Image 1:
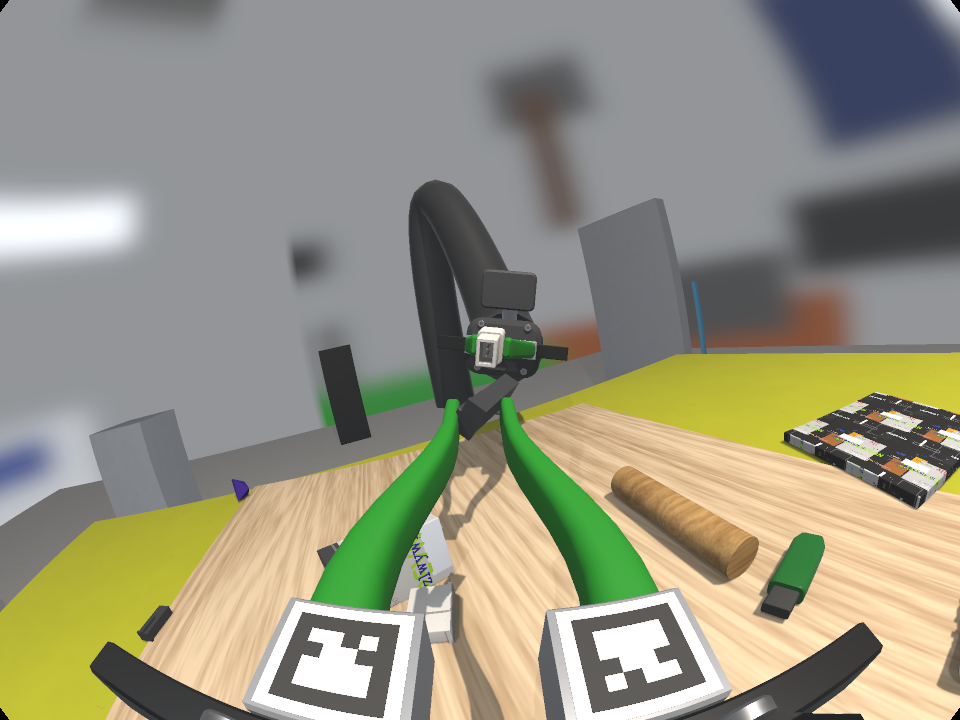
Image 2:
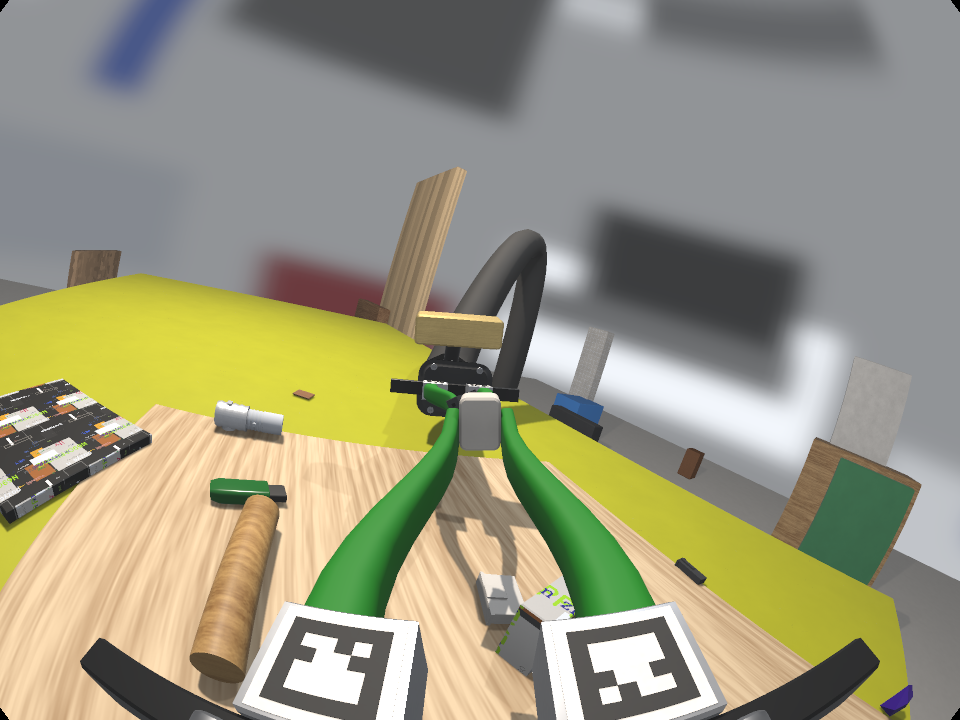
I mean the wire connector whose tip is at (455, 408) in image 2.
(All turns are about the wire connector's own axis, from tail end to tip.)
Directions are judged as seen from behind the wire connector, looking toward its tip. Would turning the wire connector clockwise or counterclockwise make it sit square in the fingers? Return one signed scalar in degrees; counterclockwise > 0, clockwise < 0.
30
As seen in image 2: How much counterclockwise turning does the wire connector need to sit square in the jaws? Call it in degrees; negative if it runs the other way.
-30
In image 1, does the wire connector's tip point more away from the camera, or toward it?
Away
